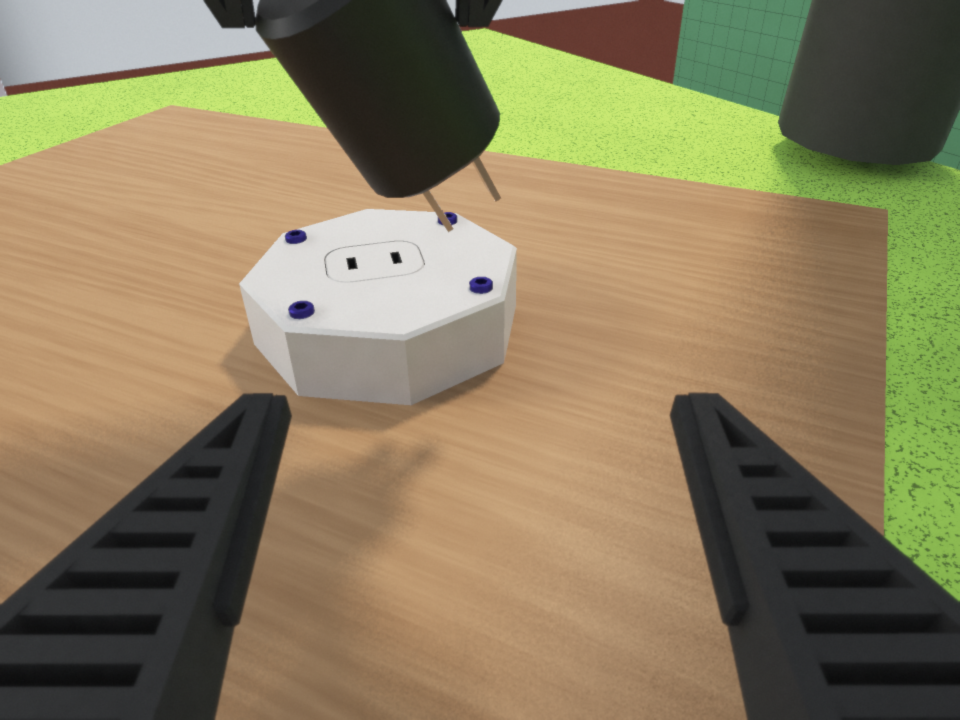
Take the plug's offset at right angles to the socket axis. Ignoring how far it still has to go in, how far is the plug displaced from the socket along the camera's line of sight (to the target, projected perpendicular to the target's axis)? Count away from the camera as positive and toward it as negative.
-32.7 mm
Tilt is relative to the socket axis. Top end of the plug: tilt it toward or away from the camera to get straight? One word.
away
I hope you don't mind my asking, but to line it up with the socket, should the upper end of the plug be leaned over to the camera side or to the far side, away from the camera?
Far side
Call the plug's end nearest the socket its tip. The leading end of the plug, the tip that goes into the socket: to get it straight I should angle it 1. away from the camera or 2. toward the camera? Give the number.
2
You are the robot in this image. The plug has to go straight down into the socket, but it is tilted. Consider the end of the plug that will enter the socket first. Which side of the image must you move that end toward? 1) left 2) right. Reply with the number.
1
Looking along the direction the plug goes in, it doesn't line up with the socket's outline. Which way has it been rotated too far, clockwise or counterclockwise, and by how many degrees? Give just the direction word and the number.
counterclockwise 5
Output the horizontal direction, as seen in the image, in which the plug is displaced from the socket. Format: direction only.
right
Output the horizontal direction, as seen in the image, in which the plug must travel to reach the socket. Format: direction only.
left
